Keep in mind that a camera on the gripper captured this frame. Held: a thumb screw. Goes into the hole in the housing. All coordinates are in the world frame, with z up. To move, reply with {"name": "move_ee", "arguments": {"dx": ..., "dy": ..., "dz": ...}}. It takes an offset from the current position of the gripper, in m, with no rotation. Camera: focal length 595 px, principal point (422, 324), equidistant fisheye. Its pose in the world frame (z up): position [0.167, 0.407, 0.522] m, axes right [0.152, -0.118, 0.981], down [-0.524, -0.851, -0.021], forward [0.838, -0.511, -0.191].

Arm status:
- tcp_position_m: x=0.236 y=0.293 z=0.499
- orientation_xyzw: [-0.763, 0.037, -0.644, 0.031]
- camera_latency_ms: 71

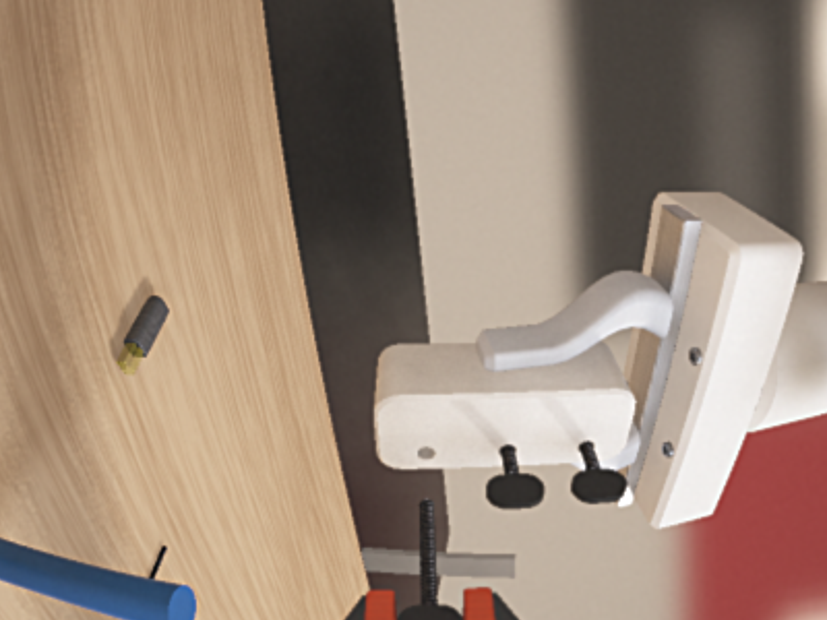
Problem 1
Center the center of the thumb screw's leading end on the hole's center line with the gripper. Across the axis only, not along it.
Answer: {"name": "move_ee", "arguments": {"dx": 0.000, "dy": 0.009, "dz": 0.001}}
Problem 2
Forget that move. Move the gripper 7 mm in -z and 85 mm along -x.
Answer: {"name": "move_ee", "arguments": {"dx": -0.085, "dy": 0.000, "dz": -0.007}}
